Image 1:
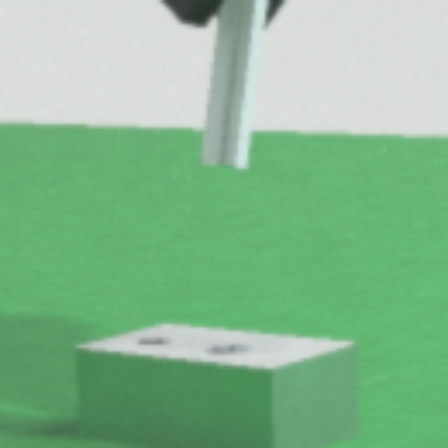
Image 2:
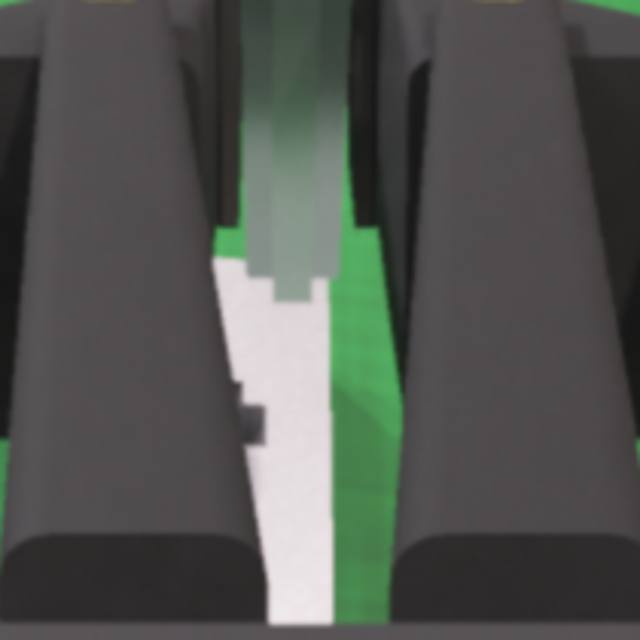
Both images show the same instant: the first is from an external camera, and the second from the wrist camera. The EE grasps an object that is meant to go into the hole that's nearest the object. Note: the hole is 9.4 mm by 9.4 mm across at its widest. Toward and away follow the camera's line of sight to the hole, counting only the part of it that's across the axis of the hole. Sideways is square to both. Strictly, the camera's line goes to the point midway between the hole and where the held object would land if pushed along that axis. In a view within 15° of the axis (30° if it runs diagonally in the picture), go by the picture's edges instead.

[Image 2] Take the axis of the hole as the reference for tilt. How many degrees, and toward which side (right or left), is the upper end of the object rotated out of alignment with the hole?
11.8° to the left

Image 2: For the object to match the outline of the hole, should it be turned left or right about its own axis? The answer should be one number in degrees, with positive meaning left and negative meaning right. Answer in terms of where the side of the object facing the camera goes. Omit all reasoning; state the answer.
0.0

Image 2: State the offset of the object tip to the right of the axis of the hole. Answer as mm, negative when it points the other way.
0.0
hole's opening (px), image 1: (228, 349)
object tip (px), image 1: (223, 165)
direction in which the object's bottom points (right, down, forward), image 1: [-0.11, 0.97, 0.21]
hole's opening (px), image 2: (221, 421)
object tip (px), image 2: (292, 261)
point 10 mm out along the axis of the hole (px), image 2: (239, 379)
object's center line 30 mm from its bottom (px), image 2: (294, 63)
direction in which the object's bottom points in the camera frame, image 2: [0.00, 0.67, 0.74]
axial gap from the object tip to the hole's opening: 34.6 mm
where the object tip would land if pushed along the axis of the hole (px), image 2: (221, 422)
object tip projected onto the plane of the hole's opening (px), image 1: (228, 349)

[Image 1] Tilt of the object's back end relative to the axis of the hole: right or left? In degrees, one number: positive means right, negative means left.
8.9
